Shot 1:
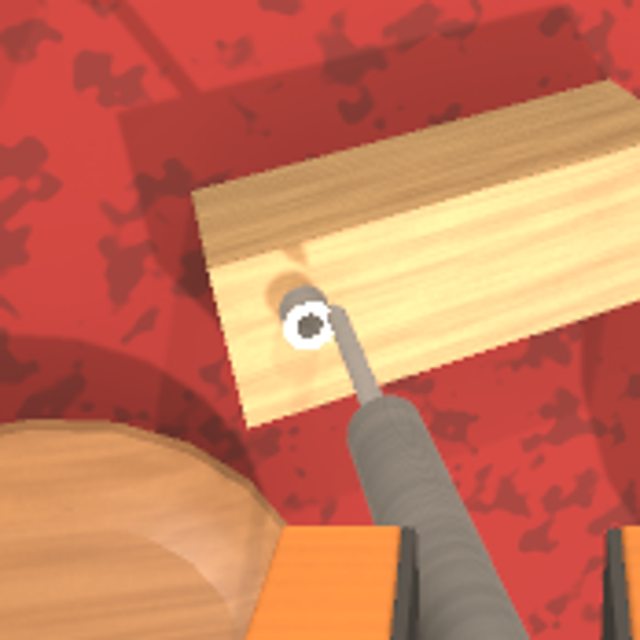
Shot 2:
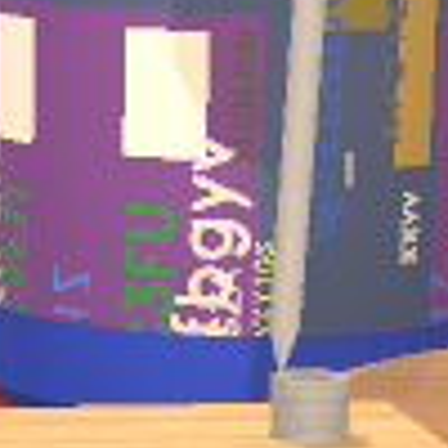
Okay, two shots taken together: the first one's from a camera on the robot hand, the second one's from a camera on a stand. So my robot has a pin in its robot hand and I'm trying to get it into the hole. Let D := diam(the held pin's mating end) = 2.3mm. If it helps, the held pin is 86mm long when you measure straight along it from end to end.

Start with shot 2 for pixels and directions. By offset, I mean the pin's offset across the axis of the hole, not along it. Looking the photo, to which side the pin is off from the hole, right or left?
Left

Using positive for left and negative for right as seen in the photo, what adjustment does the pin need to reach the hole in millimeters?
-2.3 mm

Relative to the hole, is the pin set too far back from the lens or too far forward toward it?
Too far forward toward the lens, 3.0 mm.

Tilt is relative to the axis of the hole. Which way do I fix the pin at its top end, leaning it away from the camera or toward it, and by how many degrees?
Away from the camera, 5°

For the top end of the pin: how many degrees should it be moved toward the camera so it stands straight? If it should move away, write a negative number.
-5°

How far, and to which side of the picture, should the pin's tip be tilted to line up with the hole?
2° to the right

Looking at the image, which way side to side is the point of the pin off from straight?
Left

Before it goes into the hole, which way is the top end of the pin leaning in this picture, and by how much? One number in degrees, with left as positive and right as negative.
-2°
